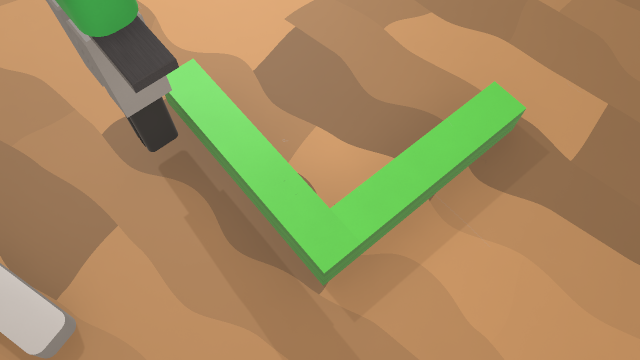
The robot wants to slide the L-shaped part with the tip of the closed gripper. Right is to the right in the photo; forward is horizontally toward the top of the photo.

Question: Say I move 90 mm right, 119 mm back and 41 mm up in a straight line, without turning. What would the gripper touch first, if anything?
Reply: Nothing
